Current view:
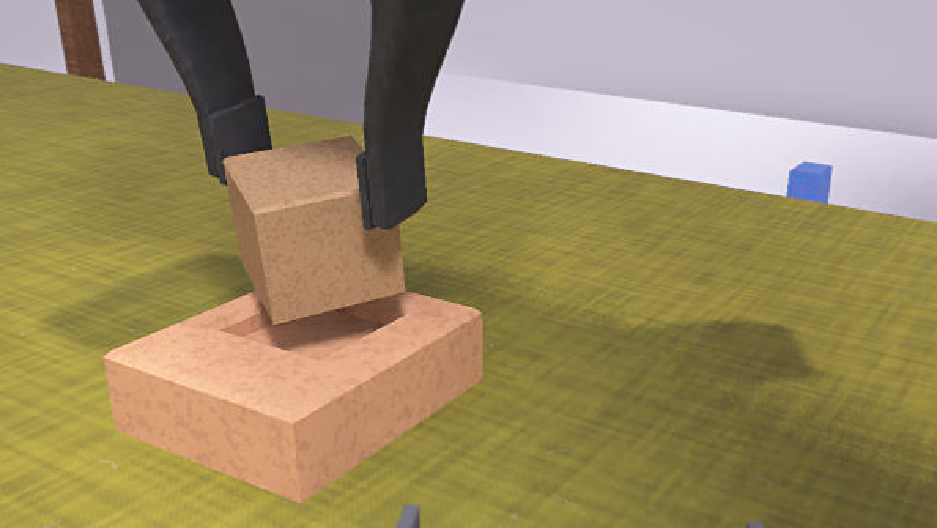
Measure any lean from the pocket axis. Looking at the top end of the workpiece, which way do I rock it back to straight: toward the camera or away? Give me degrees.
Away from the camera, 9°
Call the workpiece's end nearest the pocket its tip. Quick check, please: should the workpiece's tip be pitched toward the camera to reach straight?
Yes
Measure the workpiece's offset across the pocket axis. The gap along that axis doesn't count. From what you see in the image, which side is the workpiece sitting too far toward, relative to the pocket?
The right
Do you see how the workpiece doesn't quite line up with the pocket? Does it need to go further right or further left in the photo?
It needs to go further left.
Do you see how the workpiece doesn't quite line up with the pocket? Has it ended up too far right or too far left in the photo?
It's ended up too far right.
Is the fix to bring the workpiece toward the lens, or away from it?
Toward the lens, 4 mm.
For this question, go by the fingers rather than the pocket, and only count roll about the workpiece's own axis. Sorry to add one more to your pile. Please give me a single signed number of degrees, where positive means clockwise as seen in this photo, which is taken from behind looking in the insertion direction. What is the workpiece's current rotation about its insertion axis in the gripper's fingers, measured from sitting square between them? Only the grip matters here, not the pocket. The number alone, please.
32
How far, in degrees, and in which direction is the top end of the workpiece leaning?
3° to the left
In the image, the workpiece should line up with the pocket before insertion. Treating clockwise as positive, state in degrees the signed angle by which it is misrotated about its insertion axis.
+32°
